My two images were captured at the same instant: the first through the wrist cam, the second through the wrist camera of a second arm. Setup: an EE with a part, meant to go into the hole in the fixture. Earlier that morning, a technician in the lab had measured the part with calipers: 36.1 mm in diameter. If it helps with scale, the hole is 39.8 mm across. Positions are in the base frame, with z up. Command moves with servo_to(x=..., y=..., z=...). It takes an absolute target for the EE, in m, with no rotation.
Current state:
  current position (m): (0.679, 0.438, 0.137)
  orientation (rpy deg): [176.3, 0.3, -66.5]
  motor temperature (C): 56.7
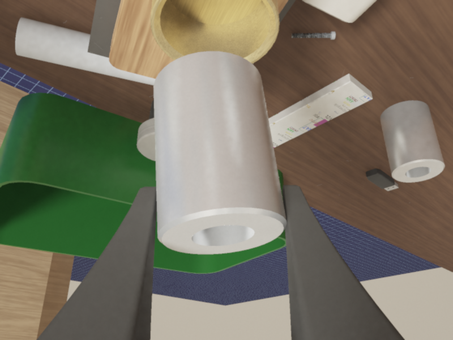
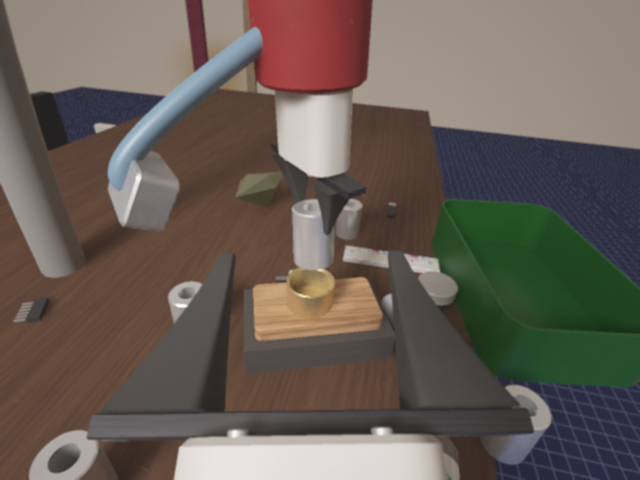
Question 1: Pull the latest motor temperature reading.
56.7 C
